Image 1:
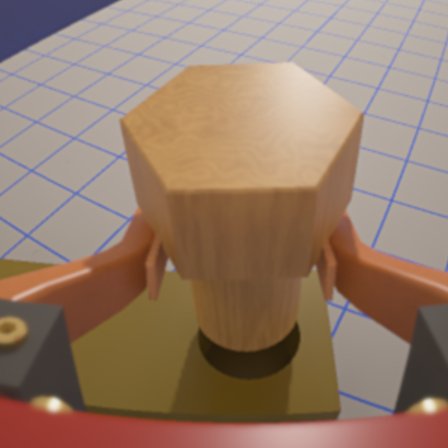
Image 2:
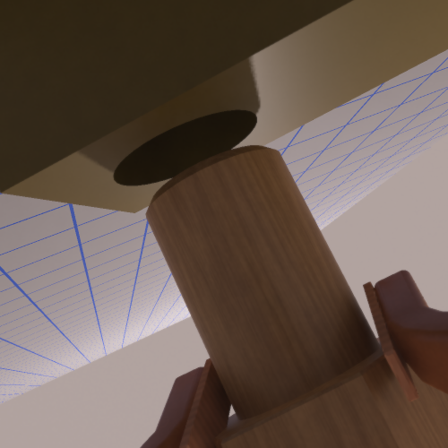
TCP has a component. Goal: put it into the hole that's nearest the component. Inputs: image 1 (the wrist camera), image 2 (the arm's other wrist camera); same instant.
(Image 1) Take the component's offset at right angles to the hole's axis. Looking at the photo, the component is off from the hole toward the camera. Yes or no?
No

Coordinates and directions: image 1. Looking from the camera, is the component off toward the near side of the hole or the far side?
Far side

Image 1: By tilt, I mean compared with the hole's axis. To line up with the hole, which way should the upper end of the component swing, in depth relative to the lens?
Away from the lens

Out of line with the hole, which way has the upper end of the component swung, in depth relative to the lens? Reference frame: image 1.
Toward the lens

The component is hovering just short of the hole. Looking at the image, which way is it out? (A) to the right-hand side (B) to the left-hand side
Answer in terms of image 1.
B
